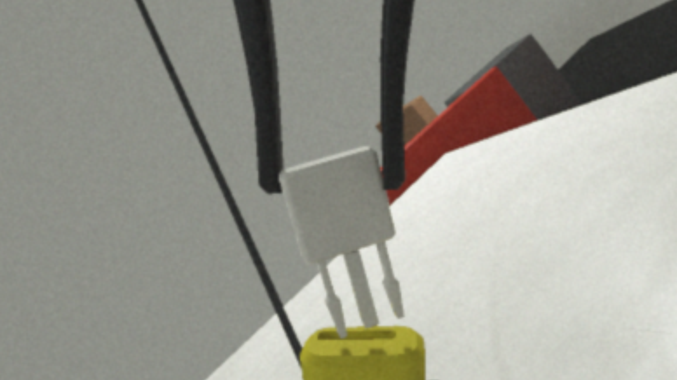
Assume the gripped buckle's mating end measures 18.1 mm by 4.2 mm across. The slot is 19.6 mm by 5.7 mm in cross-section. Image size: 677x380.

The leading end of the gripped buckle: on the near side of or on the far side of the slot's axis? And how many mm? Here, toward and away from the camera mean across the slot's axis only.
near side, 4.2 mm
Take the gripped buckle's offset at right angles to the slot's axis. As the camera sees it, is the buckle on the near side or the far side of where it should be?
the near side
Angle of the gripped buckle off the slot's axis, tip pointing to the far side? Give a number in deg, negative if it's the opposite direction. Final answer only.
+4
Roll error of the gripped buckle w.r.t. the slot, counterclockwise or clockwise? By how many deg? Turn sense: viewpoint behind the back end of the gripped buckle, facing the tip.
counterclockwise, 15 degrees
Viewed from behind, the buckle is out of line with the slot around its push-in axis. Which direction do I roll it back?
Clockwise
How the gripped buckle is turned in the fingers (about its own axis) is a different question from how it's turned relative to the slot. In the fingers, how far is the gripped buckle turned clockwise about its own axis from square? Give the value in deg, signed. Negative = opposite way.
-16
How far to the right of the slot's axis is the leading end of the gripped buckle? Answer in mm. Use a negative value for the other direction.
+3.7
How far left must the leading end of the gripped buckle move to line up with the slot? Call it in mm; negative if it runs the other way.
+3.7
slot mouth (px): (356, 335)
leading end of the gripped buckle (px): (370, 324)
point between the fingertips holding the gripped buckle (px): (332, 190)
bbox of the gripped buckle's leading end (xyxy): [337, 310, 404, 338]
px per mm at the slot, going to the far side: 1.6
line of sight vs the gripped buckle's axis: 64 degrees
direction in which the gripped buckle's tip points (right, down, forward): [0.23, 0.94, 0.25]
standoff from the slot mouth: 4.5 mm
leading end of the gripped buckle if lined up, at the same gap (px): (355, 318)
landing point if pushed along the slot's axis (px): (371, 341)
